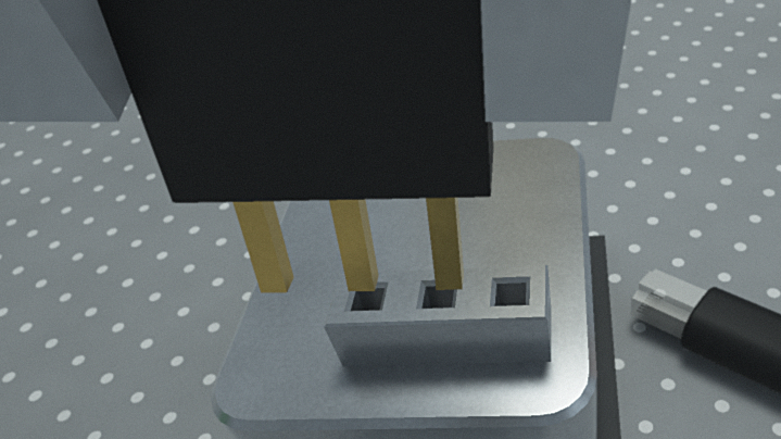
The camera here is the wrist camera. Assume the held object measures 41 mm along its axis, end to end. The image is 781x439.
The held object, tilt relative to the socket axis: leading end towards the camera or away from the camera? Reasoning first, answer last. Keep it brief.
If it were straight, the held object would be seen about 47° from end-on
It's seen about 56° from end-on
Its upper end leans 56 - 47 = 9° away from the camera, so its leading end points towards the camera
Final answer: towards
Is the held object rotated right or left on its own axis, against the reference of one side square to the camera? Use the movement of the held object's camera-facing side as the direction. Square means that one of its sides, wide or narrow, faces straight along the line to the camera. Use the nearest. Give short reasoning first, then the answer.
Across its leading end, its midline runs from (264, 285) to (463, 281)
Square to the camera, that would run from (260, 302) to (460, 266)
So it's rolled about 16° left
Final answer: left
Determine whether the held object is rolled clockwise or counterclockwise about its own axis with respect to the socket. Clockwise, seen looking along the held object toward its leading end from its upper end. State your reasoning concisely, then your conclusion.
Across its leading end, its midline runs from (264, 285) to (463, 281)
Matched to the socket, that would run from (266, 282) to (462, 284)
So it's rolled about 3° counterclockwise
Final answer: counterclockwise
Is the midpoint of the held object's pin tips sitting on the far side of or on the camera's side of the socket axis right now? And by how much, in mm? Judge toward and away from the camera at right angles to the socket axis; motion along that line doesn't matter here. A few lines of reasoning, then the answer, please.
Leading end at (363, 283), socket at (437, 293)
Gap along the axis ≈ 14.2 mm
Pushed straight in, it lands at (387, 346)
Its miss has a component of 35.2 px towards the camera
Scale that way ≈ 4.62 px/mm
Offset = 35.2 / 4.62 = 7.6 mm
Final answer: 7.6 mm to the camera's side
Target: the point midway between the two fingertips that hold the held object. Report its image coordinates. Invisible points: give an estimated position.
(319, 74)
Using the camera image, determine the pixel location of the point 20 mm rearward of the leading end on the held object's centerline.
(337, 148)
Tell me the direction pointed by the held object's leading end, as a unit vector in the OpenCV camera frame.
[0.02, 0.80, 0.60]
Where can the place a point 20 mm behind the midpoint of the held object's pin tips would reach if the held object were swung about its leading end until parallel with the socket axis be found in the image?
(318, 165)
